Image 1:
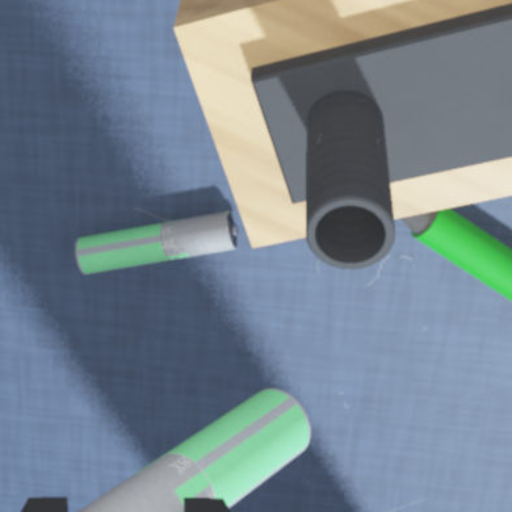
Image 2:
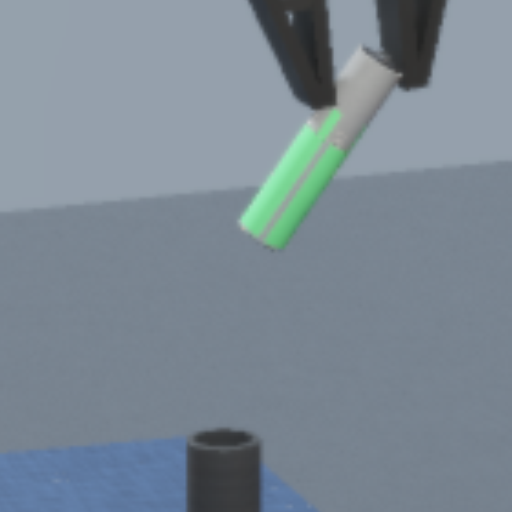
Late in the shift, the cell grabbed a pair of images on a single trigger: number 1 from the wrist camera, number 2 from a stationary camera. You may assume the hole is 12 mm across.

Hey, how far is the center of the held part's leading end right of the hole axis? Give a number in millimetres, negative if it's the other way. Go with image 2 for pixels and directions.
7.6

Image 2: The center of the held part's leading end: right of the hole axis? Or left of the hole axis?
right

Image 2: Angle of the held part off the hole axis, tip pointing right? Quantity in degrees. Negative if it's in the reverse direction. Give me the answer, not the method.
-33.6

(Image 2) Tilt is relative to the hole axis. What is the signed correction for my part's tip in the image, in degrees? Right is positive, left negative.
33.6°

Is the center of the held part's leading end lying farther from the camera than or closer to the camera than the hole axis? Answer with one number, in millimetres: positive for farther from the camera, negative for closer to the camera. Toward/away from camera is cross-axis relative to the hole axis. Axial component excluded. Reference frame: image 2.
10.5

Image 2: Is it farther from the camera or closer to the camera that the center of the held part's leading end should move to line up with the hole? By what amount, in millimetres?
10.5 mm closer

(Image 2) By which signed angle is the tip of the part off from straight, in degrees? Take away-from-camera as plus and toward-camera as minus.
+2.7°
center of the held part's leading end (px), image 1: (280, 421)
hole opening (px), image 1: (350, 234)
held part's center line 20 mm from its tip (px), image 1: (204, 476)
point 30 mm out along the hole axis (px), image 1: (355, 347)
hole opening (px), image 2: (223, 438)
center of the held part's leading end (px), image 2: (259, 237)
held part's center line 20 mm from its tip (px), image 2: (314, 157)
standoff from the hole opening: 39.3 mm
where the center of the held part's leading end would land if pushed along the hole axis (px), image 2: (260, 424)
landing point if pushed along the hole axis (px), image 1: (285, 265)

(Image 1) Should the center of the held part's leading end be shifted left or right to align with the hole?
right

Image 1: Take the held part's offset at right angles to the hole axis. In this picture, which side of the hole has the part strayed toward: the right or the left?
It has strayed toward the left.
